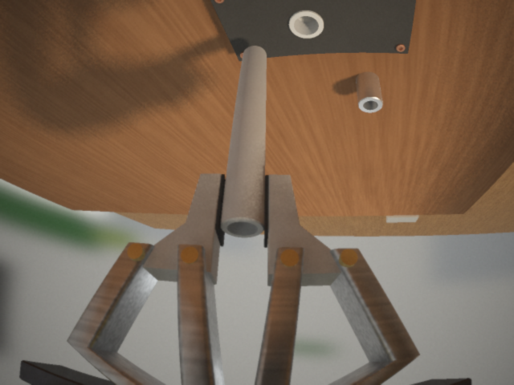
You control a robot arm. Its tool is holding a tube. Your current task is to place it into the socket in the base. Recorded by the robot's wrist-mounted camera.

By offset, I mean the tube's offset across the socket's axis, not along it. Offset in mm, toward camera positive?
-12.1 mm
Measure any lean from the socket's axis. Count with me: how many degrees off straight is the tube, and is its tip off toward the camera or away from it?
15 degrees, away from the camera.
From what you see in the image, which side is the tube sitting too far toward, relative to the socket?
The left
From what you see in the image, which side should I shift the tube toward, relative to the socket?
The right
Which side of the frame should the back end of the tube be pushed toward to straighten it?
Left
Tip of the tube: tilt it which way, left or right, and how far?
5° to the right
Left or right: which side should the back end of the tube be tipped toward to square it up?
Left
